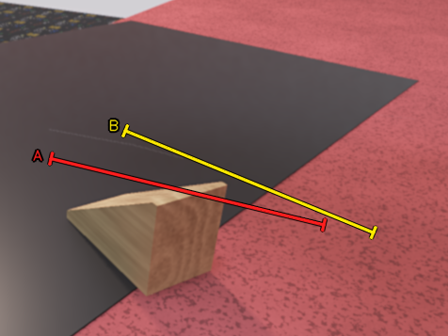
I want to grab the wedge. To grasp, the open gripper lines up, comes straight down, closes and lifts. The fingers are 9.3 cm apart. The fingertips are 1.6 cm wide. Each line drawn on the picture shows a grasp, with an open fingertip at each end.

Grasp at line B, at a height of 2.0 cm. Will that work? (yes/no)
no
